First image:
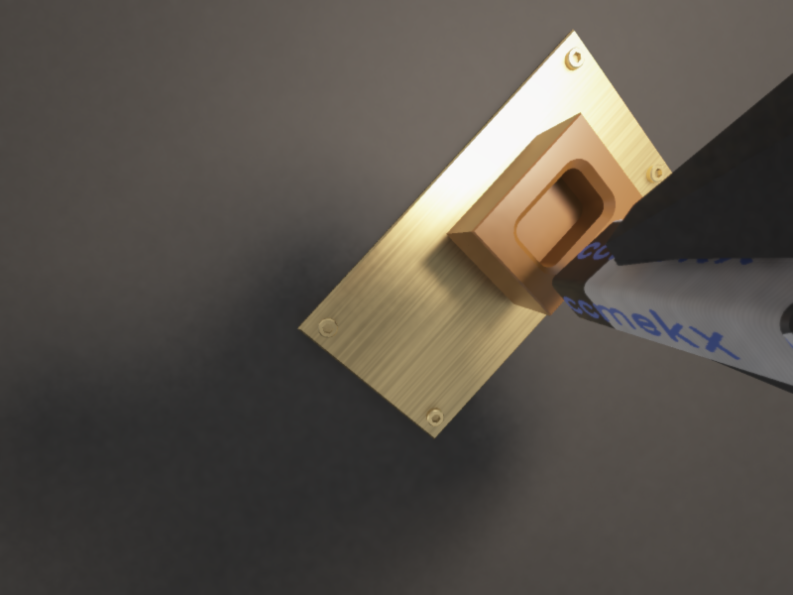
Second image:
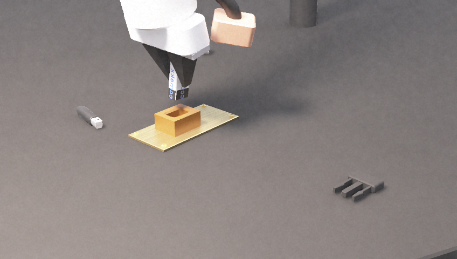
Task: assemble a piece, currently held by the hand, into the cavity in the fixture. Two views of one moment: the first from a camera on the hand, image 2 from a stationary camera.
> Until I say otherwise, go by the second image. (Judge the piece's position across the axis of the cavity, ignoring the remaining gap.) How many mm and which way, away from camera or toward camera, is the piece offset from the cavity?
11 mm away from the camera.
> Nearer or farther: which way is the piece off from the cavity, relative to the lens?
Farther
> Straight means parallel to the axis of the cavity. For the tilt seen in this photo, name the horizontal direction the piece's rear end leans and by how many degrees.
Right, 6°
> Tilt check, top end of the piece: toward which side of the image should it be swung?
Left
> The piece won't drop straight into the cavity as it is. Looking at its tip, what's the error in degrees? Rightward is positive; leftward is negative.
-6°
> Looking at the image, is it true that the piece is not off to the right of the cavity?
No
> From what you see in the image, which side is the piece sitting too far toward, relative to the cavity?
The right
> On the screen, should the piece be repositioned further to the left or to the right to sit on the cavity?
It should be repositioned further to the left.
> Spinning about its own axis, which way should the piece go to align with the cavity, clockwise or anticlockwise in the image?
It should go anticlockwise.
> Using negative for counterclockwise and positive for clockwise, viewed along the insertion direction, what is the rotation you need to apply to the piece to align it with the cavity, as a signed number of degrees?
-3°
